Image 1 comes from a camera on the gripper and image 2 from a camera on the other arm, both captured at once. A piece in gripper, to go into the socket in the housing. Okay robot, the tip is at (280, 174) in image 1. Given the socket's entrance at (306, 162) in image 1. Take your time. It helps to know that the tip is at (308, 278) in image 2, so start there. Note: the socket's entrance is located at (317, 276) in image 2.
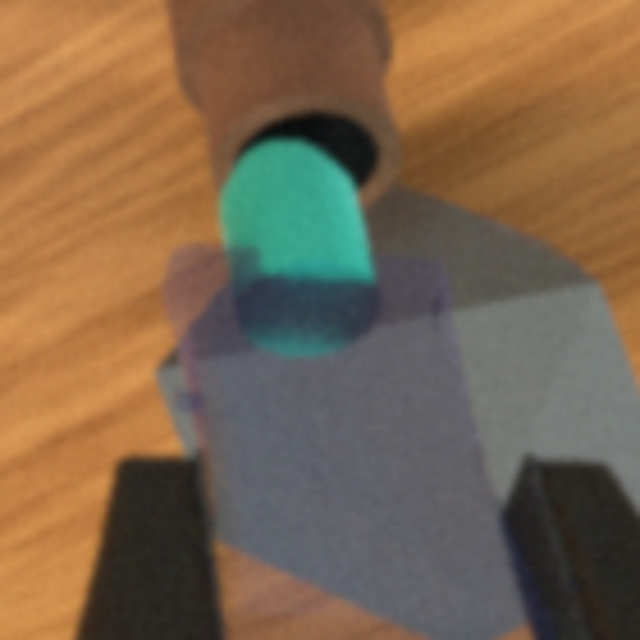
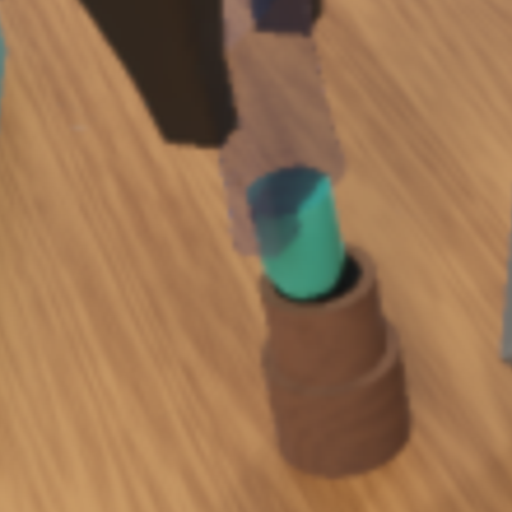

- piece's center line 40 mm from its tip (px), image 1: (360, 554)
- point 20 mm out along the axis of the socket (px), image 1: (343, 333)
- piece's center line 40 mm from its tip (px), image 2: (256, 51)
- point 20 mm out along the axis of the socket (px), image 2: (298, 169)
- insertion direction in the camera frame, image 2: [0.11, 0.79, 0.60]
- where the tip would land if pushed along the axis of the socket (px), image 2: (309, 287)
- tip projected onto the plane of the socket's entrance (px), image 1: (277, 161)
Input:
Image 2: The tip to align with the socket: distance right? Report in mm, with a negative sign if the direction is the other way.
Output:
1.4
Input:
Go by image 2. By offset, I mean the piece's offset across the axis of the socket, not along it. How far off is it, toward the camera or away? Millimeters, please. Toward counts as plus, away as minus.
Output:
+2.4 mm
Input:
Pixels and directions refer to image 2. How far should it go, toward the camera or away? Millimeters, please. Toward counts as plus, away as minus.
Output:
-2.4 mm
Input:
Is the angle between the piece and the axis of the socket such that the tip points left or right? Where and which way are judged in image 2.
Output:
right
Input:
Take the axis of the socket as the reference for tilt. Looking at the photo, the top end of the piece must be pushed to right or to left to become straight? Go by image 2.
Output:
right
